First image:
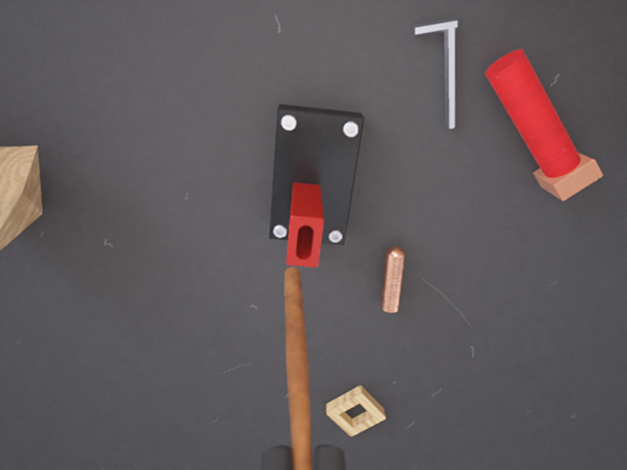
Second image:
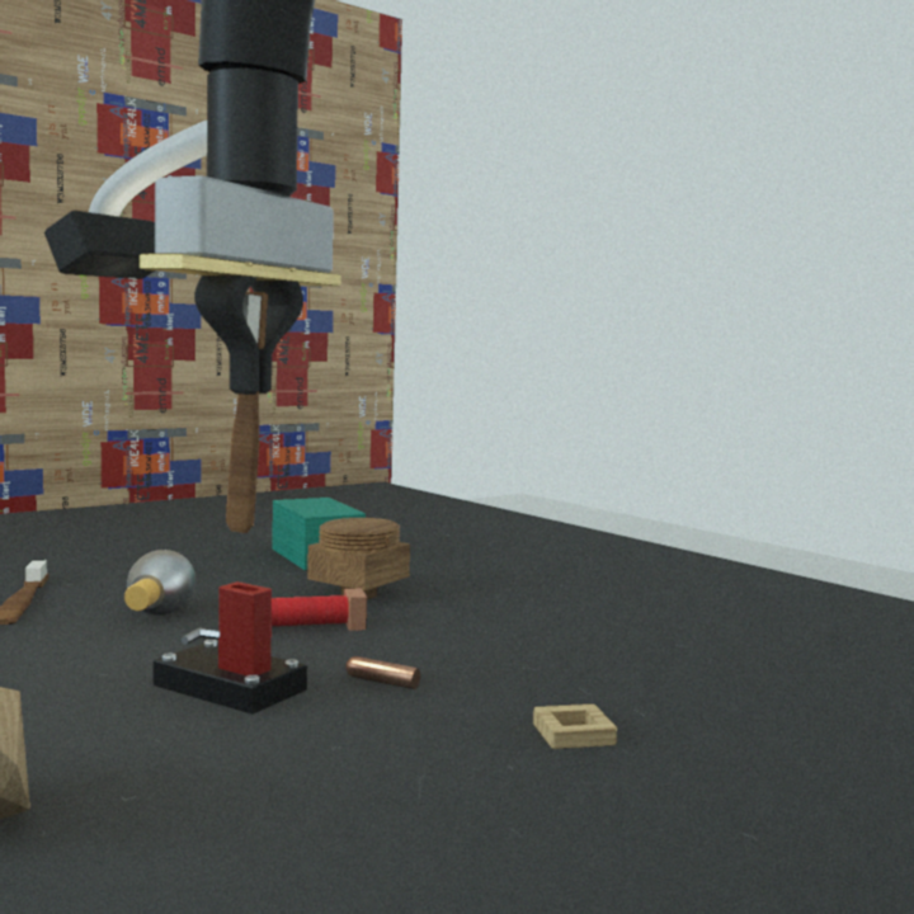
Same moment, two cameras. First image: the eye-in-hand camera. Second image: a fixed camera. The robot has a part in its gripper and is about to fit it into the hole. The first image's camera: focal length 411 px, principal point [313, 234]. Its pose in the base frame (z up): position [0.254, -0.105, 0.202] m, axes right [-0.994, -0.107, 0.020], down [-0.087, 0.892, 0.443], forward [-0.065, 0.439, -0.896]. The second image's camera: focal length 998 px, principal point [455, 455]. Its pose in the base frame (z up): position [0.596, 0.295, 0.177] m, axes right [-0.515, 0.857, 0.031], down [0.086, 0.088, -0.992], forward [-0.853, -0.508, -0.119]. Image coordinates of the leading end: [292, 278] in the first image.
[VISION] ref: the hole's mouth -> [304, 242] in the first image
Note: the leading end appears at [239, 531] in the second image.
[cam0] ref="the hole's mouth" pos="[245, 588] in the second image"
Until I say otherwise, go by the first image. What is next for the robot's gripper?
Swing the part's tail end 3 deg left, pivoting on its leading end. Twist it 7 deg clockwise, as seen from its tail end. Move the part 4 mm right. Then slide it straight in.
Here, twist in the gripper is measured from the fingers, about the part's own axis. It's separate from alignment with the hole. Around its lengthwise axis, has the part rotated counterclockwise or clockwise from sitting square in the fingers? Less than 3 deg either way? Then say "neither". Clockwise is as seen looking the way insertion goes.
neither
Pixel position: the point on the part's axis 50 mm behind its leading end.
[299, 397]
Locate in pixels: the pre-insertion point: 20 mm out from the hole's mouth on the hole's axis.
[304, 268]
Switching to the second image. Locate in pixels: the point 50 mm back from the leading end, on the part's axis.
[246, 426]
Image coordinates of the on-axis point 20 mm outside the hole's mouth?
[245, 547]
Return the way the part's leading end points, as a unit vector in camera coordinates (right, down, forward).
[-0.09, 0.99, 0.08]
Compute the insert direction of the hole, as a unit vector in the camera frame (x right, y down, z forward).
[-0.03, 0.99, 0.12]
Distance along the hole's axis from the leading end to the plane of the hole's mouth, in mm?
28 mm
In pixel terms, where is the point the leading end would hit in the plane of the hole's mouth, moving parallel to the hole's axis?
[238, 589]
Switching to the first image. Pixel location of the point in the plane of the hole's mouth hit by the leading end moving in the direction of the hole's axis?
[294, 241]
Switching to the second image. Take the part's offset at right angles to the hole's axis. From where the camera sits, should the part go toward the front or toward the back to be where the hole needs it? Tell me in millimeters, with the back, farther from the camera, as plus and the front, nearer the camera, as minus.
+3 mm
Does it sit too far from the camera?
No.
